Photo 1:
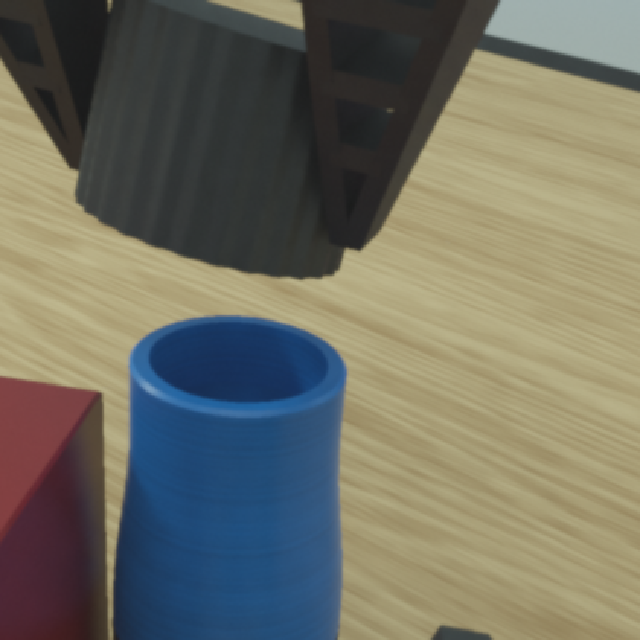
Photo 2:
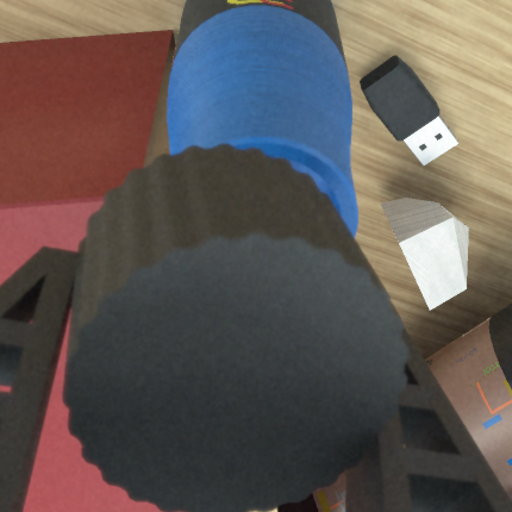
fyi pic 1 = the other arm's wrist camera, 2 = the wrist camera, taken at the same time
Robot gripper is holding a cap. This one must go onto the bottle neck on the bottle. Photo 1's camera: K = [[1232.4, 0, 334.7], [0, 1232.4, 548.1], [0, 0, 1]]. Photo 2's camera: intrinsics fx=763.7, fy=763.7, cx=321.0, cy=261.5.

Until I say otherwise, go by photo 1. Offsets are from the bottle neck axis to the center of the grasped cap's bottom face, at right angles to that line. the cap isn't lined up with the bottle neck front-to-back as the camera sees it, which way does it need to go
forward, toward the camera
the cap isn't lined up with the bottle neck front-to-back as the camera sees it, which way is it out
back, away from the camera
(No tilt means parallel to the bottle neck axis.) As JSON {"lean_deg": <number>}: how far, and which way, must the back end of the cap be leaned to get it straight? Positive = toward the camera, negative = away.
{"lean_deg": 8}
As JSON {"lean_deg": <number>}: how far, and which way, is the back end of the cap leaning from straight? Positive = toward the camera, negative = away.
{"lean_deg": -8}
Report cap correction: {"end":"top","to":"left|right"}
{"end":"top","to":"left"}
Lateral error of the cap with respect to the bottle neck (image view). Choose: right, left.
Left
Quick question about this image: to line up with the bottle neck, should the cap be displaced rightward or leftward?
It should be displaced rightward.
